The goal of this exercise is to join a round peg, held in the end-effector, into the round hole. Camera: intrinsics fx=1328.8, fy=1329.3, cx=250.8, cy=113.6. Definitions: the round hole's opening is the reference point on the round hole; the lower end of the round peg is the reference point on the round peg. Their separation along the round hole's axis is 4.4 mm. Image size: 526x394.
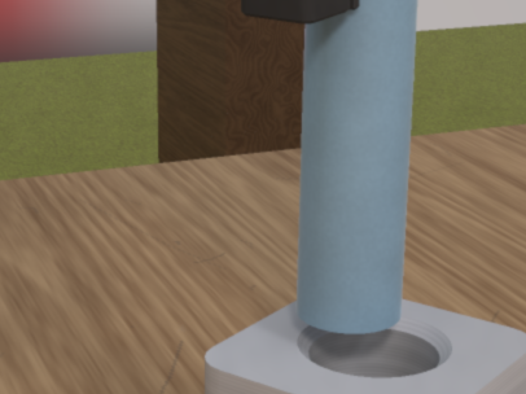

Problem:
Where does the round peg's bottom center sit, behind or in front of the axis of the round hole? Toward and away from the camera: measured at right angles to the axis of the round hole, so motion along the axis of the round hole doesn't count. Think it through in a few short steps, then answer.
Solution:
Bottom at (348, 311), round hole at (374, 343)
Gap along the axis ≈ 4.4 mm
Pushed straight in, it lands at (347, 335)
Its miss has a component of 6.8 px away from the viewer
Scale that way ≈ 2.39 px/mm
Offset = 6.8 / 2.39 = 2.8 mm
Answer: behind
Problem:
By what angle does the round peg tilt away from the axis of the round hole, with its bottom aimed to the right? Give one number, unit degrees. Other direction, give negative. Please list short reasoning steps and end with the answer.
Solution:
Bottom at (348, 311)
50 mm back along its center line: (360, 28)
If it were straight, that would be at (355, 28)
The difference has a component of 5.1 px to the right
At about 6.11 px/mm, that's 5.1 / 6.11 = 0.8 mm
Its top leans asin(0.8 / 50) = 1° that way, so its bottom points to the left
Answer: -1
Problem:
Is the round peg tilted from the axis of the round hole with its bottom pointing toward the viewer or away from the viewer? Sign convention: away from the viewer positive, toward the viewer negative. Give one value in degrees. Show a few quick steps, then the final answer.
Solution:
If it were straight, the round peg would be seen about 67° from end-on
It's seen about 67° from end-on
Its top leans 67 - 67 = 0°
Answer: 0
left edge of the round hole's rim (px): (308, 340)
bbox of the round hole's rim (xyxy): [309, 317, 439, 372]
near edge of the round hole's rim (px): (374, 372)
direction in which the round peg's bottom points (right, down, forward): [-0.02, 0.97, 0.26]
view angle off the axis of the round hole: 66°
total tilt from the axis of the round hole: 1°
